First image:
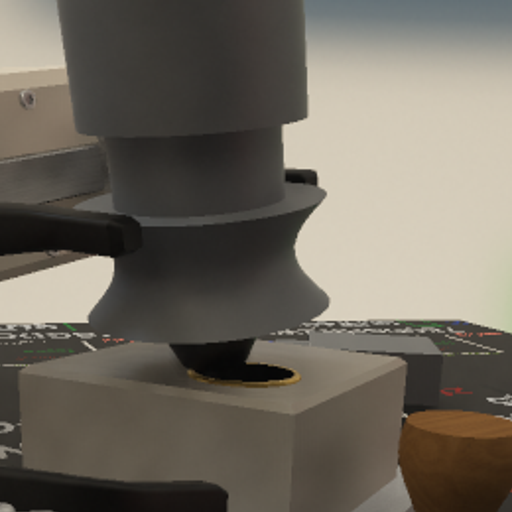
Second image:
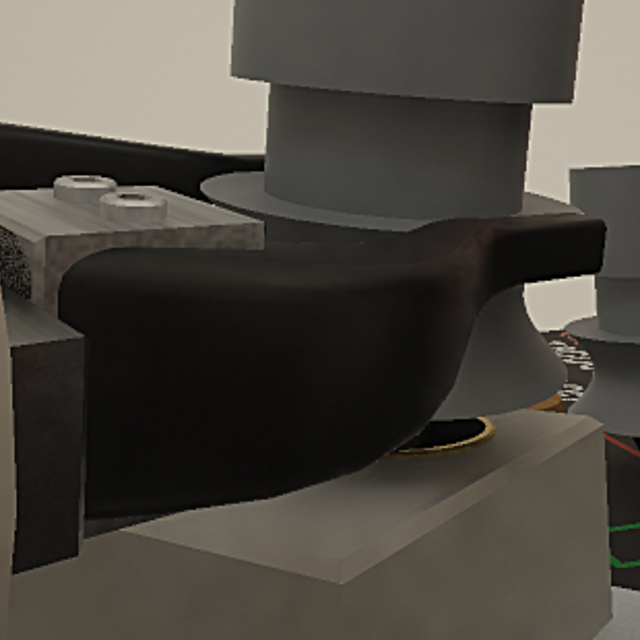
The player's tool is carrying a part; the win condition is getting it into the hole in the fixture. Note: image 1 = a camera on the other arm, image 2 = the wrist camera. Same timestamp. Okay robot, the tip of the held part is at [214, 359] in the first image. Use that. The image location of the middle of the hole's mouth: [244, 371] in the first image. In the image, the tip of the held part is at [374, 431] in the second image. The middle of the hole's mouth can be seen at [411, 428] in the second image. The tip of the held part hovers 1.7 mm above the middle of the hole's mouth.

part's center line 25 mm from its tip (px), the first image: [205, 257]
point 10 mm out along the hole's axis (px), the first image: [246, 330]
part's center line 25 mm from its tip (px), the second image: [386, 277]
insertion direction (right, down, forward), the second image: [0.05, 1.00, 0.03]
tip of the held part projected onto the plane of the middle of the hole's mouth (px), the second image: [374, 441]
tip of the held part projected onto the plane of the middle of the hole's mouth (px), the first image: [214, 366]
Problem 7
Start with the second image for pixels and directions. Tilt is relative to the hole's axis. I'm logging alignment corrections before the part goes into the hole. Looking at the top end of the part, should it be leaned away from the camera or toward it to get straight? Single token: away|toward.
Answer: away
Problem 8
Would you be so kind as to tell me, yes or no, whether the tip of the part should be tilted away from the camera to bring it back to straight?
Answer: No
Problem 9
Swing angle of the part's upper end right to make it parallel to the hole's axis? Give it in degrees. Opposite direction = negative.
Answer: -7
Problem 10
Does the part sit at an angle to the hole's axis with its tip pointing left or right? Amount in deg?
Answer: 7° left
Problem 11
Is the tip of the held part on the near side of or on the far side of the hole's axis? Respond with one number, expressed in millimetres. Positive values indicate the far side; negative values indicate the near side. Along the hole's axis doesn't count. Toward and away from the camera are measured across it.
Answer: -6.7
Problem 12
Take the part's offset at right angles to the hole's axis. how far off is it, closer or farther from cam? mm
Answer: closer, 6.7 mm
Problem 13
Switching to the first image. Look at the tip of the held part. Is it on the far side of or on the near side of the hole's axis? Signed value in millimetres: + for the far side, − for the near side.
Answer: 5.1
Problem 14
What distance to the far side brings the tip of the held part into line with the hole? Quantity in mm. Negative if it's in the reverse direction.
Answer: -5.1
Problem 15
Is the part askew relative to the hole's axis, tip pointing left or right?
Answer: right
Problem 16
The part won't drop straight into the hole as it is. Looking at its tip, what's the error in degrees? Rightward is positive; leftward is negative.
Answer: +6°
